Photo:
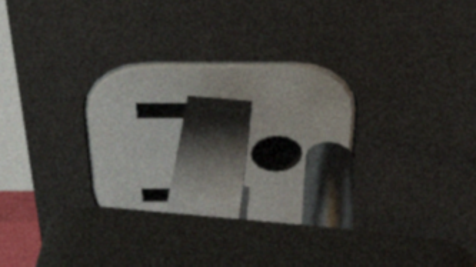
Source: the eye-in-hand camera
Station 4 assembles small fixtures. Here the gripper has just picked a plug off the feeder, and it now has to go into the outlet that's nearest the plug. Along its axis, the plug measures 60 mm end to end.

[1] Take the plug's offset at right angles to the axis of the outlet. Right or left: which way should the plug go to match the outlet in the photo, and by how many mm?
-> Left, 5.1 mm
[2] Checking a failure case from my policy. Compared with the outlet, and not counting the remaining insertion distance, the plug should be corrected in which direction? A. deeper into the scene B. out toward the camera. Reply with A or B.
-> A
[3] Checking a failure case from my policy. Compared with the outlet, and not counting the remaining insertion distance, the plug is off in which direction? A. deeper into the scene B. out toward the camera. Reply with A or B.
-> B
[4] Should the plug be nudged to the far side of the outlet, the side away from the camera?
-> Yes
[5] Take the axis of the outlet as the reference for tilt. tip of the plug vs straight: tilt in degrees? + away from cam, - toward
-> -2.3°
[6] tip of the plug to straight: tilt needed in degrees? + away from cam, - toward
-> +2.3°
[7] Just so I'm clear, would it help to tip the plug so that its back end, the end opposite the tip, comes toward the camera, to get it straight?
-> Yes
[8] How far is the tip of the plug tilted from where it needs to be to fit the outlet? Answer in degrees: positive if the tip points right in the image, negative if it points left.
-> +5.9°
